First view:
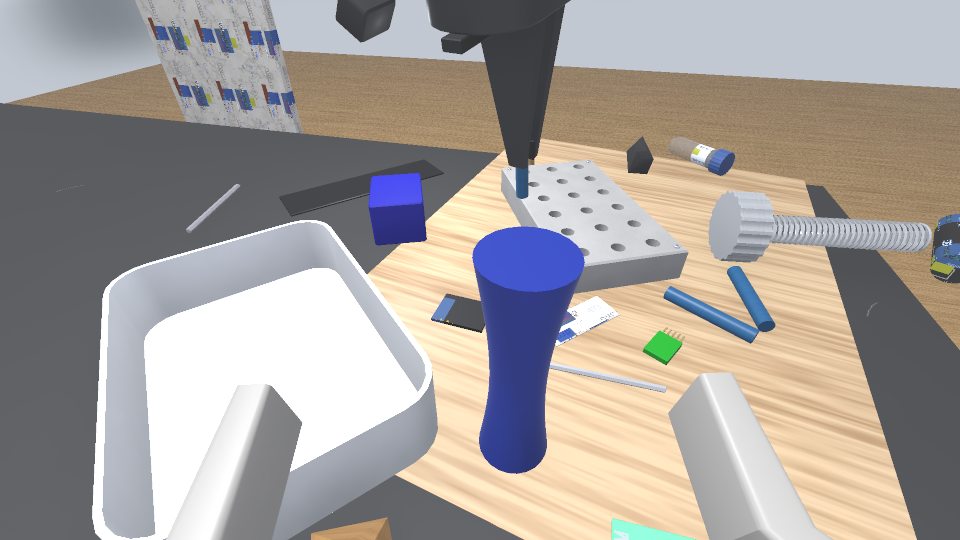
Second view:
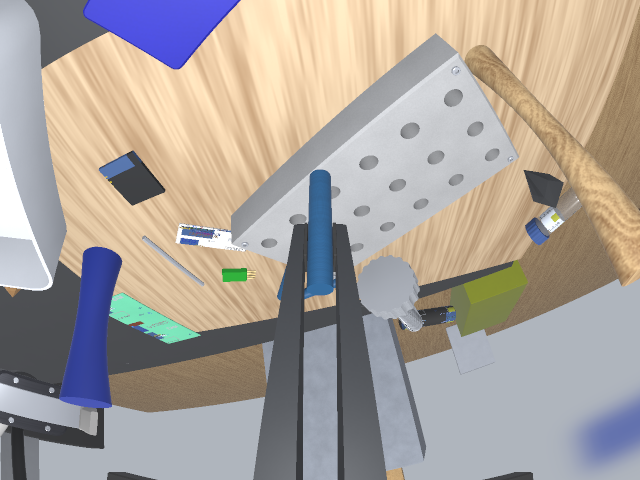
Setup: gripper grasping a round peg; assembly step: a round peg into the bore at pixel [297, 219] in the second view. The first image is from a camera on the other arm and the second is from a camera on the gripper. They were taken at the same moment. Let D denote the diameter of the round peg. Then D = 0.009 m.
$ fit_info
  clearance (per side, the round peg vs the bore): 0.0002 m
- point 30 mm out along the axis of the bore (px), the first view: [573, 192]

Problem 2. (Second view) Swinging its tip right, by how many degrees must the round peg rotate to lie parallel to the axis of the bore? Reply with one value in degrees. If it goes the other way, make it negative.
-10

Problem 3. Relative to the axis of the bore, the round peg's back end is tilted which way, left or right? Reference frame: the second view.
left
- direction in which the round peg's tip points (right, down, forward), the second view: [0.00, -0.83, 0.56]
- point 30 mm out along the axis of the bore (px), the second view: [306, 267]
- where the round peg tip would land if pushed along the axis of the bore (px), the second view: [315, 158]
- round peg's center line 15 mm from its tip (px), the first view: [522, 177]
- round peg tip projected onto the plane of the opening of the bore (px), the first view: [521, 209]
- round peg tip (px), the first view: [522, 195]

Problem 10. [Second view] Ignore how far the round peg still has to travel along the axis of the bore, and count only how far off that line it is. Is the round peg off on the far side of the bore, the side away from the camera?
No

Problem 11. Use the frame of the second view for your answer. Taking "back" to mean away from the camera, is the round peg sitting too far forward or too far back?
too far forward
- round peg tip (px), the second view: [320, 177]

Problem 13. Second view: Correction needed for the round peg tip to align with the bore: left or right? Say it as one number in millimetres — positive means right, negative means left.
-14.2
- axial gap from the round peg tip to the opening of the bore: 12.1 mm
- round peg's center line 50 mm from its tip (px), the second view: [320, 283]
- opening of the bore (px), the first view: [567, 231]
